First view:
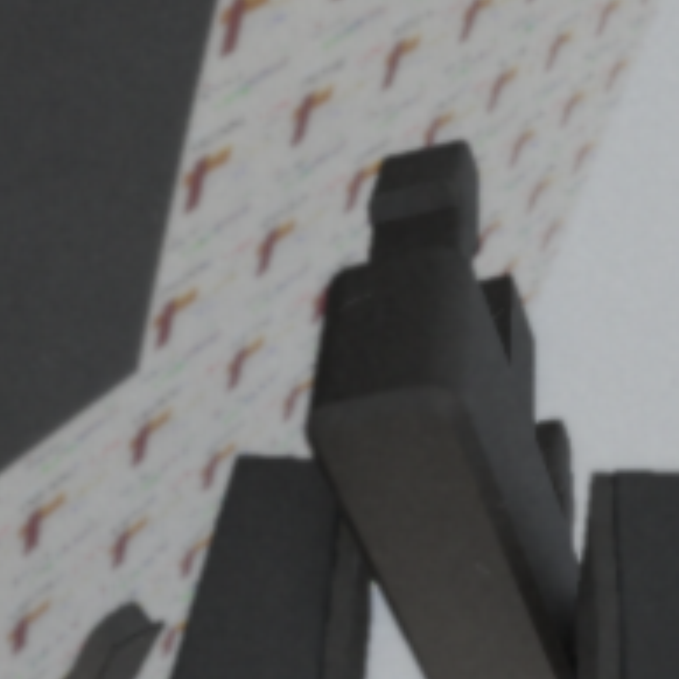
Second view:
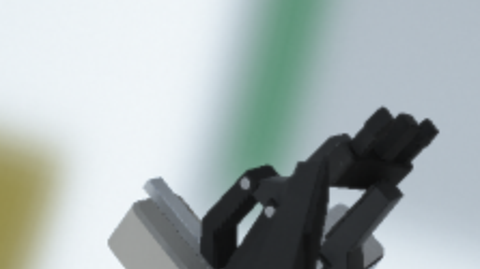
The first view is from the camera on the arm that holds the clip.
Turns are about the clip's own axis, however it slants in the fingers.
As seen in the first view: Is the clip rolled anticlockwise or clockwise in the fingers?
anticlockwise
